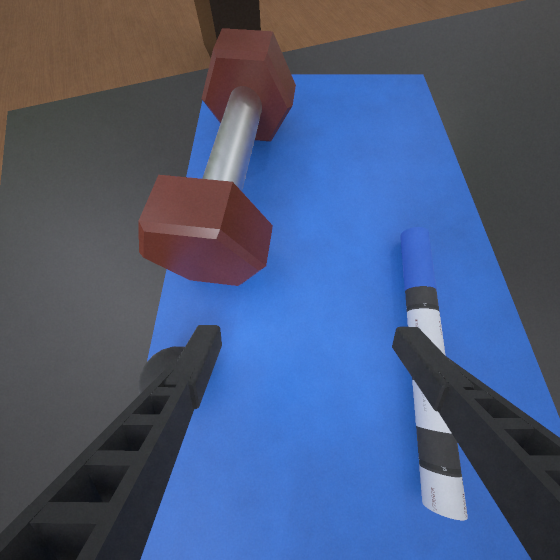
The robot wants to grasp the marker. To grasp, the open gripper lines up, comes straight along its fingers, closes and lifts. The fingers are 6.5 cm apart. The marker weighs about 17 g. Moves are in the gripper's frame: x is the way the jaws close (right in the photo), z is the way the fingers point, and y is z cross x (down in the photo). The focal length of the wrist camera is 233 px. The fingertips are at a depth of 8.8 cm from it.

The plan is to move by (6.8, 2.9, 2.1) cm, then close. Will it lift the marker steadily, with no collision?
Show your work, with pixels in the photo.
Open fingertips: (369, 360) and (497, 361)
Their height above the table: 1.3 cm
Way in: clear.
The fingers overlap it by 0.8 cm from their tips.
Width at the pads: 1.4 cm
Once gripped, the pads press on it about 15° from head-on.
Weight: about 17 g
Center of mass: (425, 342)
The pads can hold that.
Answer: Yes.

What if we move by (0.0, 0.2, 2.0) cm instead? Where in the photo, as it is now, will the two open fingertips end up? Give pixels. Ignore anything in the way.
(233, 313) and (373, 315)
